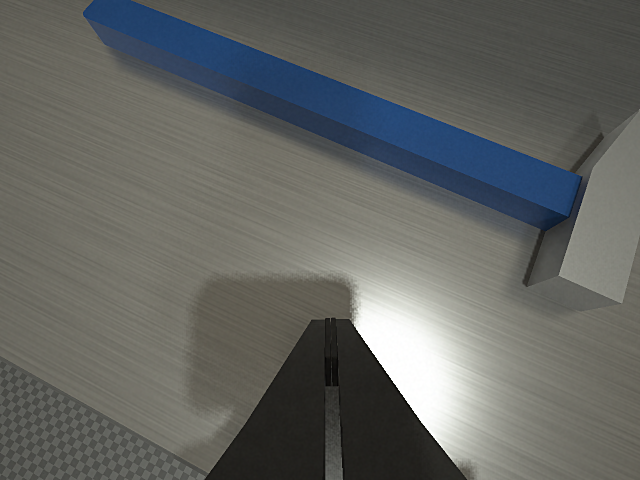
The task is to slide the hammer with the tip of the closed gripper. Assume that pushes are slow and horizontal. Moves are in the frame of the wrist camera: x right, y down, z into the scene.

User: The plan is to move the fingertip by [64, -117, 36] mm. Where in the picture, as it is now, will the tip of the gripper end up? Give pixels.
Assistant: [468, 53]

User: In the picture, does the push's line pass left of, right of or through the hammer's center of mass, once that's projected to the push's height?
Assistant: Left of it

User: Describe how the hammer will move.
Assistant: It slides, and turns clockwise by about 50° (seen from above).
